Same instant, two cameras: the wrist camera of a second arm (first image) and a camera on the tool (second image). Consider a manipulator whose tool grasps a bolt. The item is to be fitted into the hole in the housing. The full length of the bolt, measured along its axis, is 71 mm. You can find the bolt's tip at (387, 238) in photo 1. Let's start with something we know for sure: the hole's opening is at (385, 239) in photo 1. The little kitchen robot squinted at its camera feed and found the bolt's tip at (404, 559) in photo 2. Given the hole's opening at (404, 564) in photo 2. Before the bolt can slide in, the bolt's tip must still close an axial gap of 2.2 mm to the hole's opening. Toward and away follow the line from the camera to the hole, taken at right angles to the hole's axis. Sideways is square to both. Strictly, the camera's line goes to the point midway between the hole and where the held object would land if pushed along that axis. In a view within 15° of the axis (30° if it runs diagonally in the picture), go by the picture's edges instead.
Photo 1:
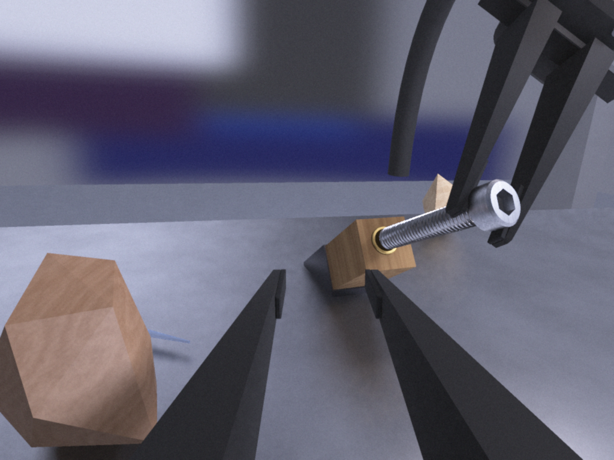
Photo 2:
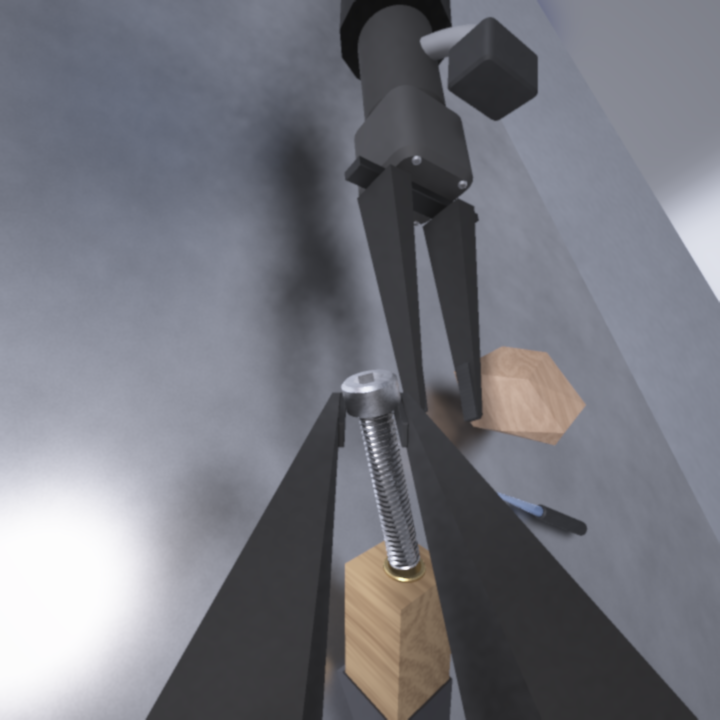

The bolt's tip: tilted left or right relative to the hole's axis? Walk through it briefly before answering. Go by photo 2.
Tip at (404, 559)
50 mm back along its center line: (380, 437)
If it were straight, that would be at (408, 433)
The difference has a component of 28.2 px left
At about 2.95 px/mm, that's 28.2 / 2.95 = 9.6 mm
Its rear end leans asin(9.6 / 50) = 11° that way, so its tip points right
=> right

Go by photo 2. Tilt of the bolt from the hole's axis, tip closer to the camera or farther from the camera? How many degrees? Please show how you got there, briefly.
If it were straight, the bolt would be seen about 52° from end-on
It's seen about 50° from end-on
Its rear end leans 52 - 50 = 2° closer to the camera, so its tip points farther from the camera
=> 2 degrees farther

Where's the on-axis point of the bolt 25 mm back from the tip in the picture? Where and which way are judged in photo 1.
(420, 228)

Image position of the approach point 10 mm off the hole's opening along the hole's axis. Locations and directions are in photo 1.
(394, 234)

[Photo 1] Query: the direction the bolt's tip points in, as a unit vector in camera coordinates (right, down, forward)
[-0.46, 0.21, 0.87]

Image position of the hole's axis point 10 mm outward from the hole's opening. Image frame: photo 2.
(405, 540)

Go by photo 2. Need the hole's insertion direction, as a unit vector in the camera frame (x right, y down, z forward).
[0.00, 0.97, 0.24]

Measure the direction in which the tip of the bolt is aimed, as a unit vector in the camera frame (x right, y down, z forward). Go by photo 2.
[0.20, 0.95, 0.25]

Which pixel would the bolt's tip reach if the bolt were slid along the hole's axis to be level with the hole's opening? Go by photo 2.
(404, 564)

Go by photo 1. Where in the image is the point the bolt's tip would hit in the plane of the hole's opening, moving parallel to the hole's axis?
(385, 239)
